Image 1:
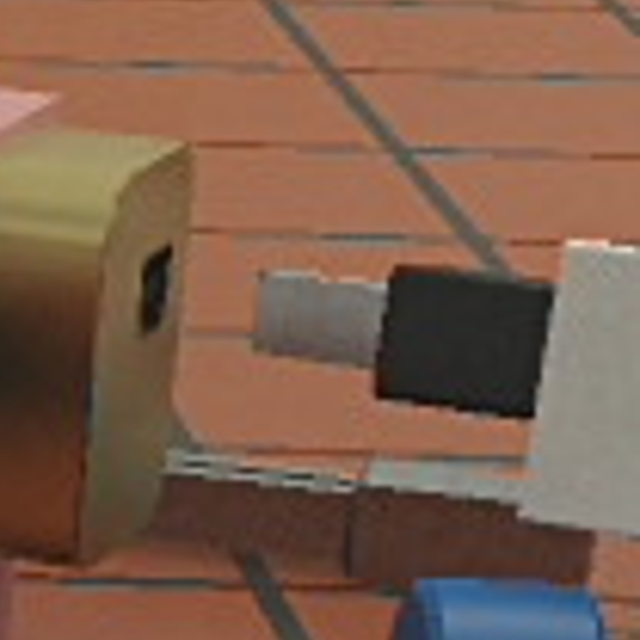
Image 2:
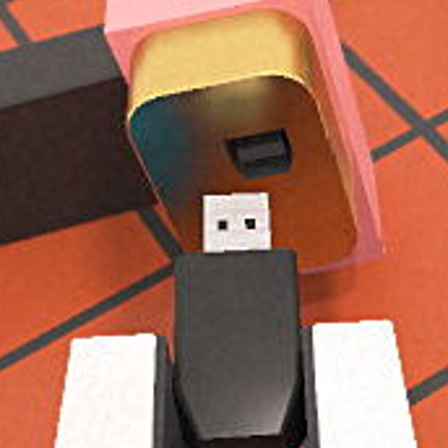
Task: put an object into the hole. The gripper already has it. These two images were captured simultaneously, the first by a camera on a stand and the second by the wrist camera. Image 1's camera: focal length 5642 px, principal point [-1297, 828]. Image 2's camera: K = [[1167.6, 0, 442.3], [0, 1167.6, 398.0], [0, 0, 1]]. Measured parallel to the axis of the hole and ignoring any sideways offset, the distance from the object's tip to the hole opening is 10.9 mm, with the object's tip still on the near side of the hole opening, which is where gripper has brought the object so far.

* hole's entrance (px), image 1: [154, 292]
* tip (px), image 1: [263, 310]
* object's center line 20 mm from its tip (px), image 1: [490, 342]
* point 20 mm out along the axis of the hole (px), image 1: [375, 323]
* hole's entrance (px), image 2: [261, 155]
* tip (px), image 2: [238, 213]
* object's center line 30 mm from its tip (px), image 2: [242, 396]
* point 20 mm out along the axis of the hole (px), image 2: [265, 262]
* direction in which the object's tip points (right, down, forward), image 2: [-0.12, -0.80, 0.59]
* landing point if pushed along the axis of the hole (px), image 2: [237, 157]
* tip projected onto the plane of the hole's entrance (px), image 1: [143, 293]
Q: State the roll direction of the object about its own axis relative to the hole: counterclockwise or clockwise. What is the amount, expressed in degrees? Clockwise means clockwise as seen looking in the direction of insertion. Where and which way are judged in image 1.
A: clockwise, 12°
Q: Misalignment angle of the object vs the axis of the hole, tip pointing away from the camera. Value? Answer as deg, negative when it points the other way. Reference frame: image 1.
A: 0
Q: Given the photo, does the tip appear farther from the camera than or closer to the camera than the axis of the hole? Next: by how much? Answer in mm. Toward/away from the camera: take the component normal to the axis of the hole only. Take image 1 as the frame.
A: closer, 3.3 mm
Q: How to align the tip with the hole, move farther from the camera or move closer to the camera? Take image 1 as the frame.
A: farther
